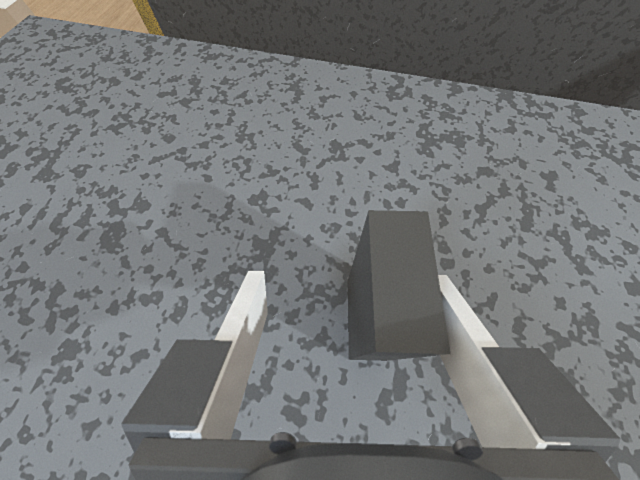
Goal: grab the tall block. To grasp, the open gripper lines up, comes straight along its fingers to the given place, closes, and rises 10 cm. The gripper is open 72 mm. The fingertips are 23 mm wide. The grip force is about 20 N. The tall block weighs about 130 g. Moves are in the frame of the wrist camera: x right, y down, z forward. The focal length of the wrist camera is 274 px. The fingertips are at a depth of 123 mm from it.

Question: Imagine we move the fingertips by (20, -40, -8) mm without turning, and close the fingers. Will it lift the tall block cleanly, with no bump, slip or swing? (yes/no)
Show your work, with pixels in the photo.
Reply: Open fingertips: (310, 200) and (482, 203)
Their height above the table: 105 mm
Way in: clear.
The fingers overlap it by 12 mm from their tips.
Width at the pads: 24 mm
Once gripped, the pads press on it head-on.
Weight: about 130 g
Center of mass: (378, 303)
The pads can hold that.
Answer: yes

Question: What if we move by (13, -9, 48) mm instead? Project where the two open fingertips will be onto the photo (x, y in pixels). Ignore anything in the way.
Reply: (301, 264) and (417, 266)

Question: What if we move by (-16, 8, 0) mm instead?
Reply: (229, 310) and (389, 314)

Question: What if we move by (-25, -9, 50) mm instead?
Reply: (241, 264) and (355, 266)
